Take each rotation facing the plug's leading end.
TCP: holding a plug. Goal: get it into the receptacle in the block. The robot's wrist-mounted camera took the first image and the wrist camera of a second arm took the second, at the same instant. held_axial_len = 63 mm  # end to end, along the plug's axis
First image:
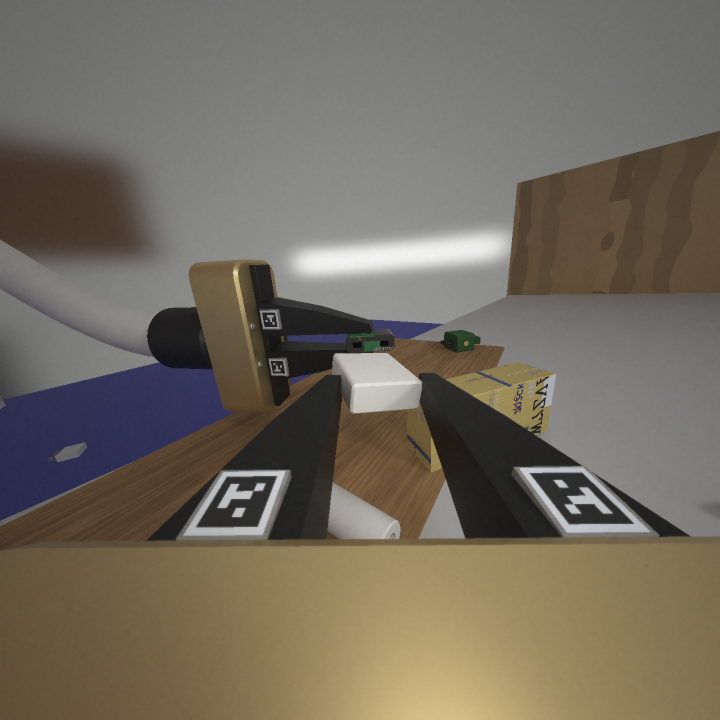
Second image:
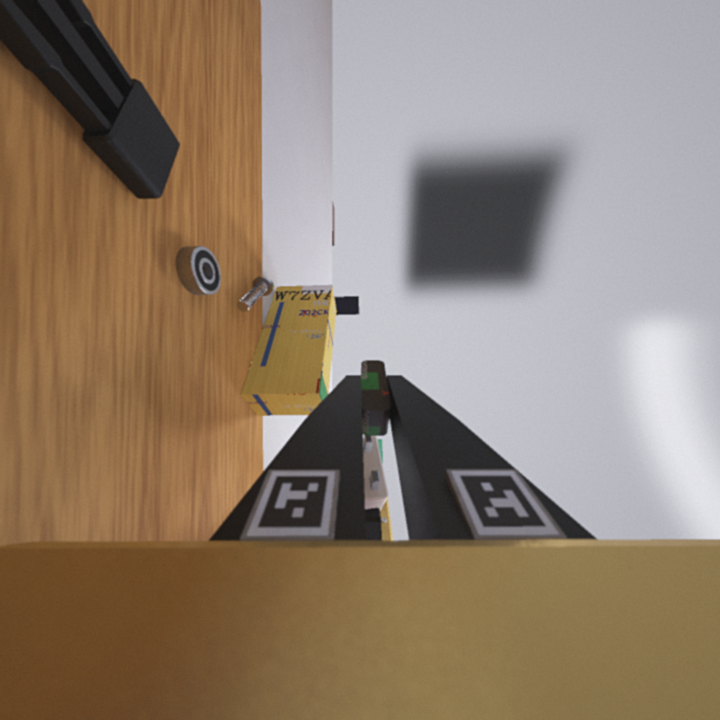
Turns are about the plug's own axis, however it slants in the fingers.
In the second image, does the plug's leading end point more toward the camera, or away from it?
toward

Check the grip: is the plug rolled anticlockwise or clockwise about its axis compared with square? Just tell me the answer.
anticlockwise

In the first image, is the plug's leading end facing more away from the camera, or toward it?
away
